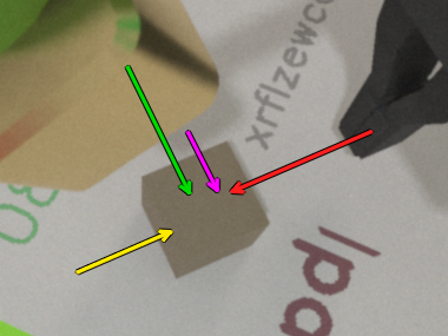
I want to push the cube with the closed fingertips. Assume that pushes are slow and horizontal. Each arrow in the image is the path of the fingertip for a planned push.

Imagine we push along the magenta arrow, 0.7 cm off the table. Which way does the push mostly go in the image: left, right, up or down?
down

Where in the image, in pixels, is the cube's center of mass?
[200, 213]

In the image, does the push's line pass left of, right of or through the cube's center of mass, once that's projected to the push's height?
Right of it

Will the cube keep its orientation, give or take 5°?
No
